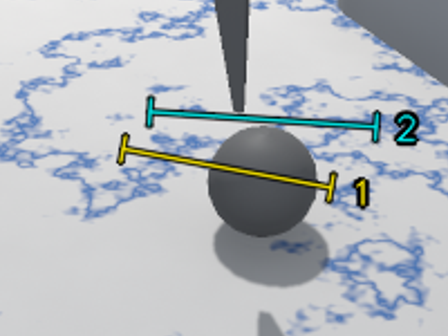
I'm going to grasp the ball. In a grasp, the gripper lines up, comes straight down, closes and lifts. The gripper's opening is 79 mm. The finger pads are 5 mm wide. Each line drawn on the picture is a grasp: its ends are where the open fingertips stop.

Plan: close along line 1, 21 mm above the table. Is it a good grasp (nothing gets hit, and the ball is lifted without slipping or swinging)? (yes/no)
yes
